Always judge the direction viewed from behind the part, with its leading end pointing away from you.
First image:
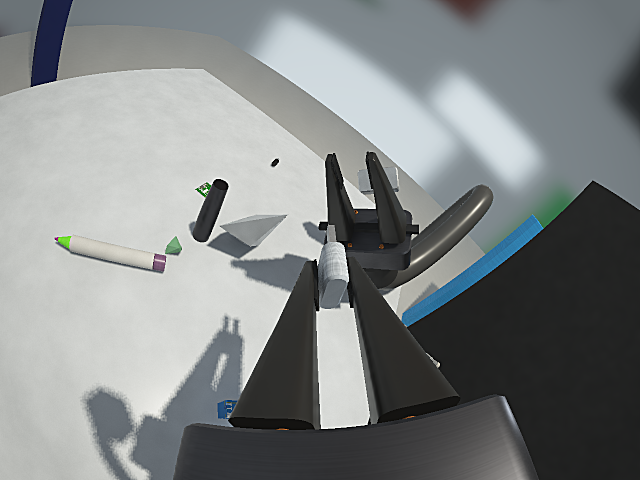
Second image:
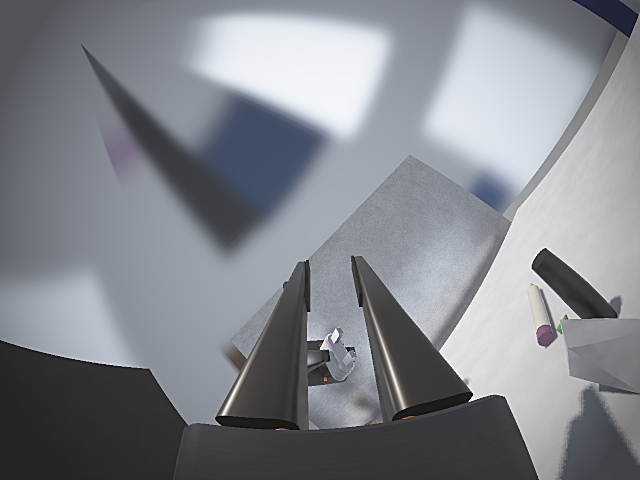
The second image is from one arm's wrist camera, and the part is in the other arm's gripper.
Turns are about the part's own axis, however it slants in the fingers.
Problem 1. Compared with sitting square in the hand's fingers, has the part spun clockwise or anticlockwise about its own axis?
Clockwise
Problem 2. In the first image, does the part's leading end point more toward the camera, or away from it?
Away
